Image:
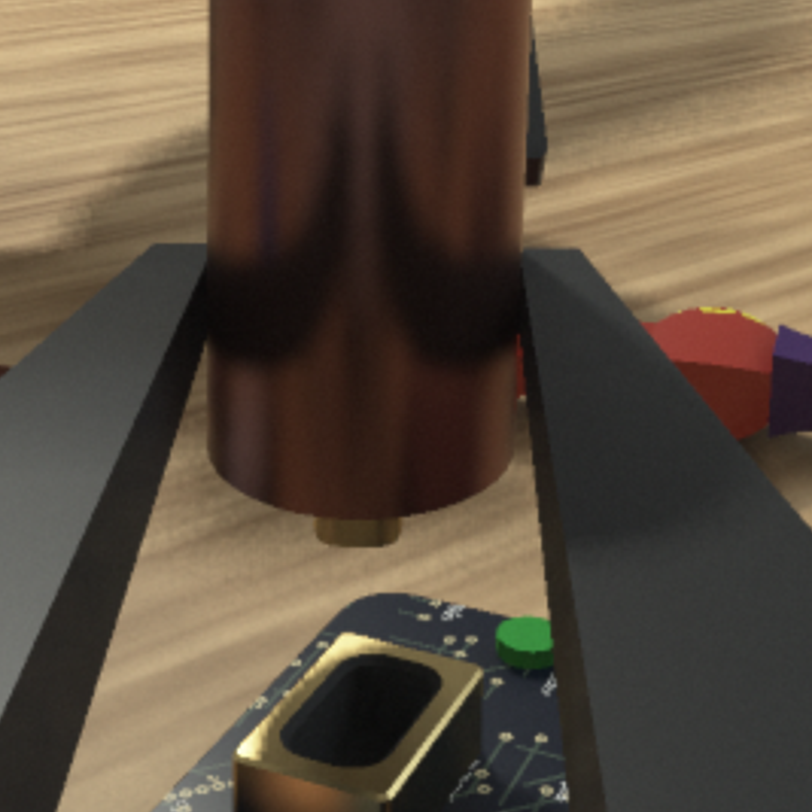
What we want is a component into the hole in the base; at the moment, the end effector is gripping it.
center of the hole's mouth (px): (363, 707)
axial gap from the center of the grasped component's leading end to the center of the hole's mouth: 1.2 cm
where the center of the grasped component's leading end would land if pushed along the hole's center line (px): (359, 621)
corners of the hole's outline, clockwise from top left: (357, 652), (443, 673), (369, 769), (276, 744)
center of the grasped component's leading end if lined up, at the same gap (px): (364, 588)
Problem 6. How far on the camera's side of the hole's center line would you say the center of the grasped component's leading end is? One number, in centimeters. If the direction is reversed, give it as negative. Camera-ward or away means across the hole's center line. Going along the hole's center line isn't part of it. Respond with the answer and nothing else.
-1.5
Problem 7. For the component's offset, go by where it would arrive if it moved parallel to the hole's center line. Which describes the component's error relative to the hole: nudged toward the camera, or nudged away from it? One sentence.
It's nudged away from the camera.
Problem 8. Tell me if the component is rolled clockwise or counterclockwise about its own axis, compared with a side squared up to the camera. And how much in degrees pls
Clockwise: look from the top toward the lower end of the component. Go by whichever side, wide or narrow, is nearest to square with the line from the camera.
2° clockwise
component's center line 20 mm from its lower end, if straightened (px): (362, 314)
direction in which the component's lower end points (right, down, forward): [-0.03, 0.98, 0.19]
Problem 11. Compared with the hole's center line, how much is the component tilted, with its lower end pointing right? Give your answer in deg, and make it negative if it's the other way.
-1
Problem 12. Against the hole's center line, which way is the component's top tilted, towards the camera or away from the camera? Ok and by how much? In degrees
1° away
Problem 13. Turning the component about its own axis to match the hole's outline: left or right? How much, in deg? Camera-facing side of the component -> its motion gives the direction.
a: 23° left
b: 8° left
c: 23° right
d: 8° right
a
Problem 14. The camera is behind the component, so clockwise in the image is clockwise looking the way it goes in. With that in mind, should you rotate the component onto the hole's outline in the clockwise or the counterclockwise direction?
Rotate it in the clockwise direction.
